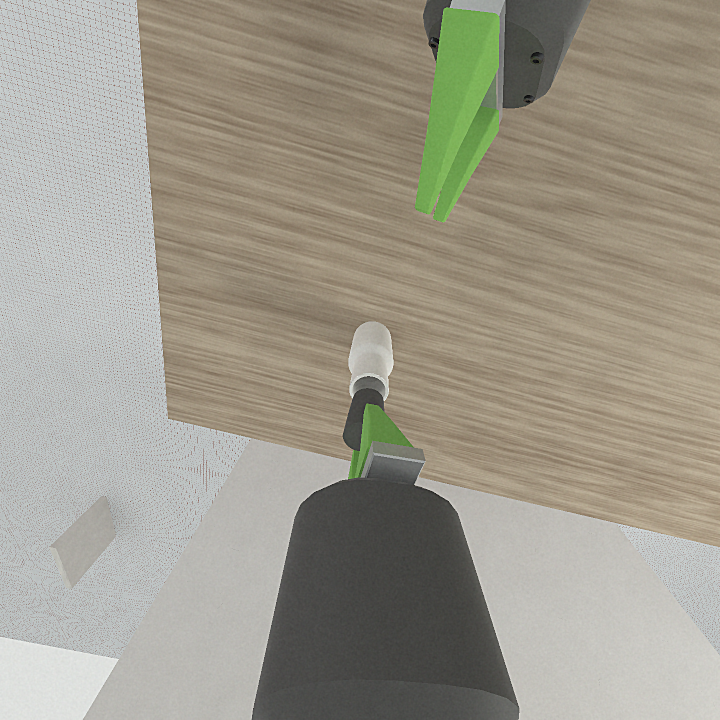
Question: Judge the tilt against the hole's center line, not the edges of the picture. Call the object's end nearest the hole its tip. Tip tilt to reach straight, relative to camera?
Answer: 6° away from the camera.
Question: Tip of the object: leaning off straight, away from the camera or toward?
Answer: Toward
